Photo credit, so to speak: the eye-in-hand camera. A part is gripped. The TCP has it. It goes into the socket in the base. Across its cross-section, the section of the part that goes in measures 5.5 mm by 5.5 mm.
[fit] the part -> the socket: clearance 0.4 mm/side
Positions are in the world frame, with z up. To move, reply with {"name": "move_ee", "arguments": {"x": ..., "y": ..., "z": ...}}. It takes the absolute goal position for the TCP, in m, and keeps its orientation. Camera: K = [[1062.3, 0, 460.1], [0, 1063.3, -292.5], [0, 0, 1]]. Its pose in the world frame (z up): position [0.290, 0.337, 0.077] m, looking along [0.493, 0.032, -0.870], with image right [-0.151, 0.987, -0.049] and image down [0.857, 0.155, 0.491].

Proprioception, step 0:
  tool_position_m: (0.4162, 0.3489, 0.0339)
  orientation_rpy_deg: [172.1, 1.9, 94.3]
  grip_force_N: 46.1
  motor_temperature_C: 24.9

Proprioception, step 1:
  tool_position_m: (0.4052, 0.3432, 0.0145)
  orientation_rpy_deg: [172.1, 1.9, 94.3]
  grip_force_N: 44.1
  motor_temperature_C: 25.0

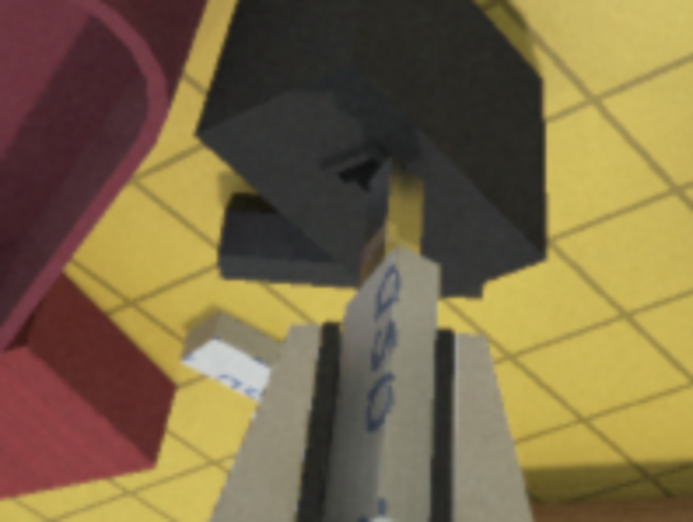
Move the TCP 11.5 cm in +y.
{"name": "move_ee", "arguments": {"x": 0.4052, "y": 0.4582, "z": 0.0145}}
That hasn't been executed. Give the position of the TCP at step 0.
(0.4162, 0.3489, 0.0339)
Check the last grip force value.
44.1 N
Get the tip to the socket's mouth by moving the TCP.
{"name": "move_ee", "arguments": {"x": 0.4087, "y": 0.3395, "z": 0.0132}}
